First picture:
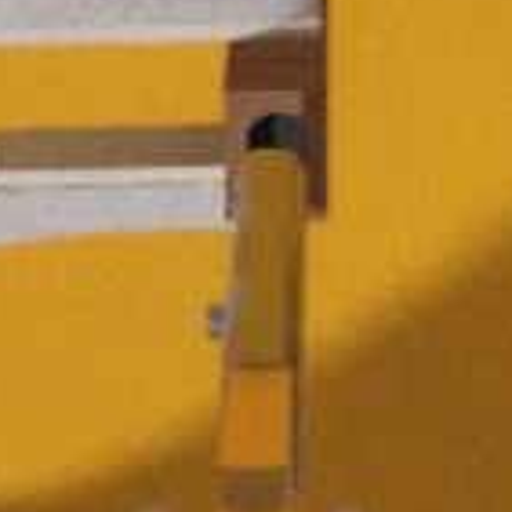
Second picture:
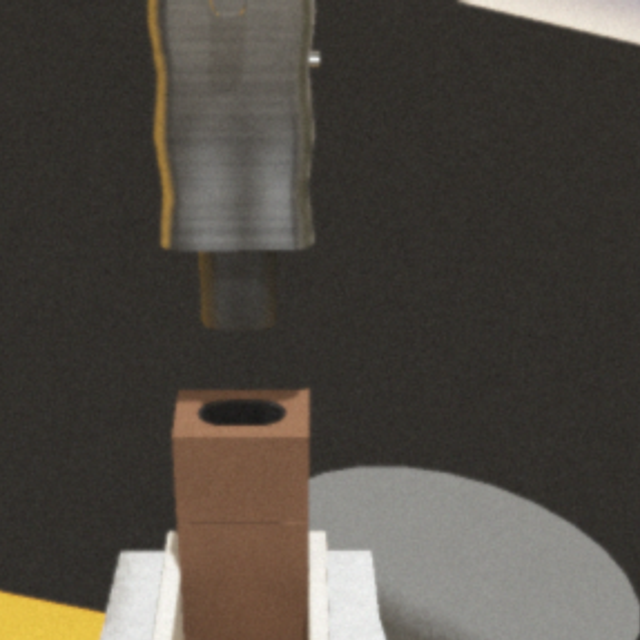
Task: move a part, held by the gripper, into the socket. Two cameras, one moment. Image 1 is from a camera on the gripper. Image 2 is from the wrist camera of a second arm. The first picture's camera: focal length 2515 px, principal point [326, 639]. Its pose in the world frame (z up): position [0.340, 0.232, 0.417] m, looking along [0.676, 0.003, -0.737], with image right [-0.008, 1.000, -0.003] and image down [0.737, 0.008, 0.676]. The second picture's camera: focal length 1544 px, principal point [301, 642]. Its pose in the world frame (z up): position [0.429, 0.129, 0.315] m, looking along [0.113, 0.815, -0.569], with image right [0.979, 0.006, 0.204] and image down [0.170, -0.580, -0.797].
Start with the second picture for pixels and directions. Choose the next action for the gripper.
It's lined up and straight, so slide it straight in.
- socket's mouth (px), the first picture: [276, 156]
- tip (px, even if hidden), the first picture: [274, 192]
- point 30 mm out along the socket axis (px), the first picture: [266, 329]
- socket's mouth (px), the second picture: [242, 412]
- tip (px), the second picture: [239, 321]
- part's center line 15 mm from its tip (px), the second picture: [233, 99]
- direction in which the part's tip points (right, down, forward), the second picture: [0.00, 0.81, 0.58]
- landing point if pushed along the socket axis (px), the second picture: [242, 412]
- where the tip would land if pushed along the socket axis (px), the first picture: [276, 156]
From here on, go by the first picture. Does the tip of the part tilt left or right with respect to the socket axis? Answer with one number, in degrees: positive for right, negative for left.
0
